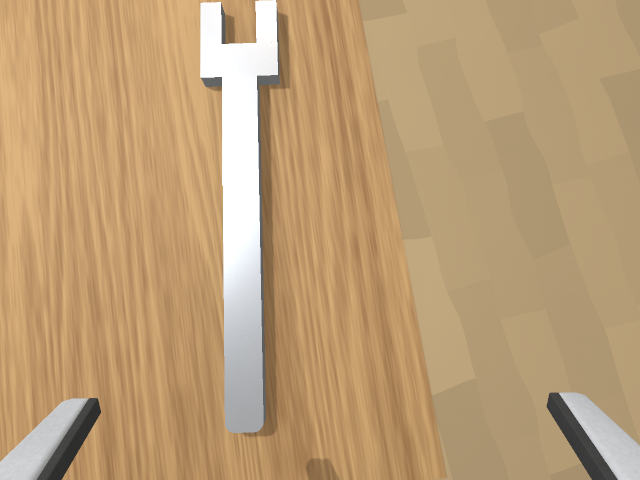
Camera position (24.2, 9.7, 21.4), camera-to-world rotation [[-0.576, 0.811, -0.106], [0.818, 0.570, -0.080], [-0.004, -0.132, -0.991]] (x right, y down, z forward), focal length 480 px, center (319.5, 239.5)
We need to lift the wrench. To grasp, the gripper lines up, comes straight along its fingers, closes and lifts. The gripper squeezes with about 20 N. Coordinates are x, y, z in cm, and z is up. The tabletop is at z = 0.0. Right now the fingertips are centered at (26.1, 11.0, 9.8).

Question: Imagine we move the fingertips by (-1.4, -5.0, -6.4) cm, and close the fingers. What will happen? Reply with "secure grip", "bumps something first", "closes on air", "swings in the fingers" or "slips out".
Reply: closes on air

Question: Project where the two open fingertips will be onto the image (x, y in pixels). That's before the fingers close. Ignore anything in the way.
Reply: (97, 257) and (373, 254)
